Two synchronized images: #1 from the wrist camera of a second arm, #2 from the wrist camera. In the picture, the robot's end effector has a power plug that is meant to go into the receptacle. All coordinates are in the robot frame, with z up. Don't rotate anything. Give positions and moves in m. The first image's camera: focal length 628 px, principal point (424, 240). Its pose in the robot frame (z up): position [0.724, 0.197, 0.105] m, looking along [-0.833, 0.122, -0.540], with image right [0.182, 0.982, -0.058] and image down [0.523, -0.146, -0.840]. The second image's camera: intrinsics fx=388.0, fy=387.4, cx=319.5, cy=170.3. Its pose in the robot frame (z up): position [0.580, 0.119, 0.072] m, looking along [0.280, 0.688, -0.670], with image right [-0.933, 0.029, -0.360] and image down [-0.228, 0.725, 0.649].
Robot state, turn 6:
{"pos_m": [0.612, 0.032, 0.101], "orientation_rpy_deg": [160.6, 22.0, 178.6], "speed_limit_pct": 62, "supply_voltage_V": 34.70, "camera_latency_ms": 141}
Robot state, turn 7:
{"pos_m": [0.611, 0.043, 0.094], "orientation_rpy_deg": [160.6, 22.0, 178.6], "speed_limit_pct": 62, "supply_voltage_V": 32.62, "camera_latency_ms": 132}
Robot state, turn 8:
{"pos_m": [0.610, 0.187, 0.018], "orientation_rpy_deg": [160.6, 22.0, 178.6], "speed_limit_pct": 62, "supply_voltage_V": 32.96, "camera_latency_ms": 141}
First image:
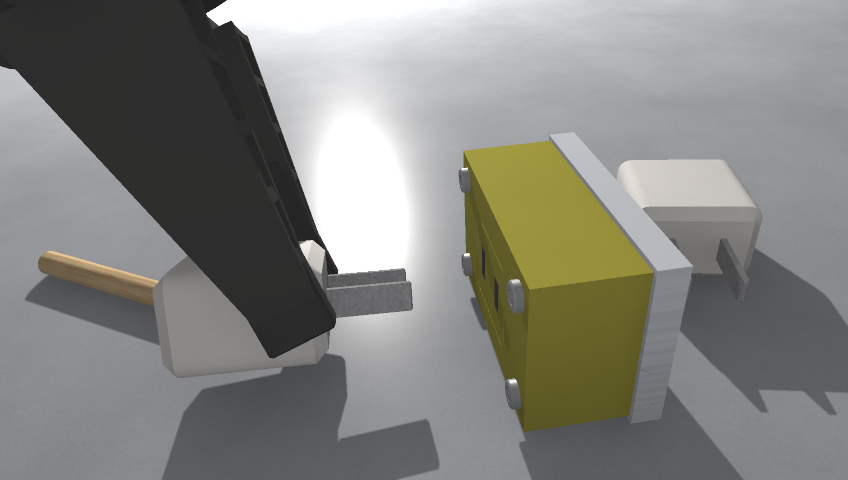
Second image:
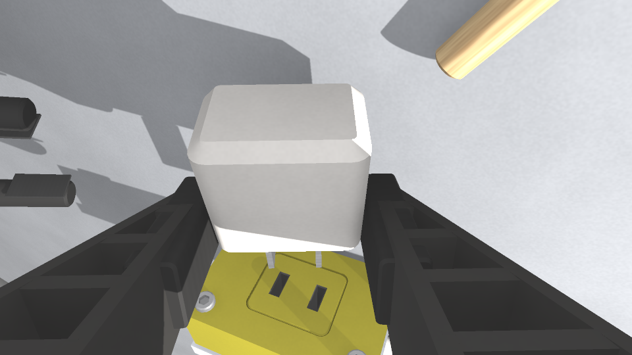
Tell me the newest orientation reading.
[160.6, 22.0, 178.6]

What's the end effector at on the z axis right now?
0.018 m

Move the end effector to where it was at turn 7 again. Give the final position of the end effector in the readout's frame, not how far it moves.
[0.611, 0.043, 0.094]

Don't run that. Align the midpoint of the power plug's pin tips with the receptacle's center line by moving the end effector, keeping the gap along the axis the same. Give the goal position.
[0.610, 0.187, 0.018]

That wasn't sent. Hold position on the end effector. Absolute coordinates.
[0.610, 0.187, 0.018]
